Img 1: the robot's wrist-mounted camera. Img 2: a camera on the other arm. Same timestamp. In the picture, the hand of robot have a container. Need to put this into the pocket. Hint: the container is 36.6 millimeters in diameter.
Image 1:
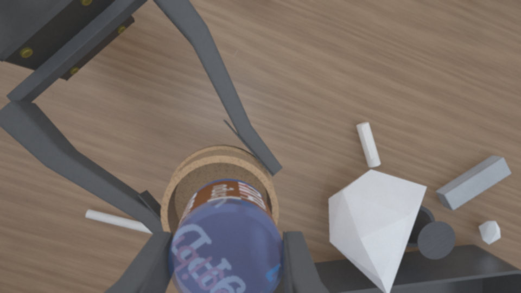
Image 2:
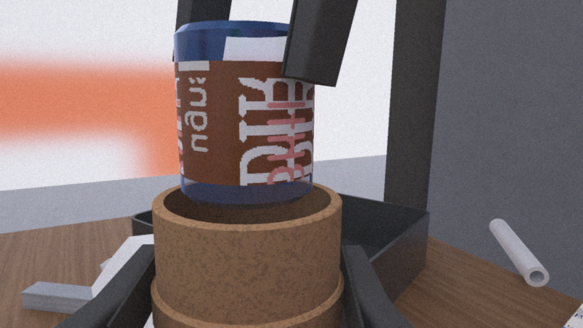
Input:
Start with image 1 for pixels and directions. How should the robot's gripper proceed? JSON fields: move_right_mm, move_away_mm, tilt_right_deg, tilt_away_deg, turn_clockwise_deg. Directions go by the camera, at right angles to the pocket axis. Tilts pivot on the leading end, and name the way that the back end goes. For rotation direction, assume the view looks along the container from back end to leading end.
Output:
{"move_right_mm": -3.0, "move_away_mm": -2.2, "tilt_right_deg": 0, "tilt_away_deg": 0, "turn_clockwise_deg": 0}

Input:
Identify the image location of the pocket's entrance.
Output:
(220, 214)

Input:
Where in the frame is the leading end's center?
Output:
(227, 219)

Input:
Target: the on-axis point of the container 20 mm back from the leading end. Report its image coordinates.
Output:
(227, 235)

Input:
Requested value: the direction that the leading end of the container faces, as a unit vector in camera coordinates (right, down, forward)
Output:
[-0.09, -0.11, 0.99]

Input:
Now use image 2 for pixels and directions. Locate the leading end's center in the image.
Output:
(247, 191)

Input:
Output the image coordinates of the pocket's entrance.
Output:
(249, 196)

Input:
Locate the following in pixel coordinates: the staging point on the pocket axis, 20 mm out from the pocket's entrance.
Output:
(248, 123)

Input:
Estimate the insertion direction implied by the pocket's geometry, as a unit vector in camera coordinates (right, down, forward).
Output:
[-0.01, 0.98, 0.20]

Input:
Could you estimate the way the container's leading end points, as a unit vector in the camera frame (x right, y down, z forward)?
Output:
[-0.01, 0.98, 0.20]

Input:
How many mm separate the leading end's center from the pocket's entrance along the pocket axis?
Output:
0.2 mm

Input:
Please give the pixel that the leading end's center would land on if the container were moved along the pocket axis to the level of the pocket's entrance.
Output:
(247, 192)

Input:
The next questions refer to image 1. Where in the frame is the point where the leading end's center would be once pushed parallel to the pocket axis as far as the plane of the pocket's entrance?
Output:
(227, 219)
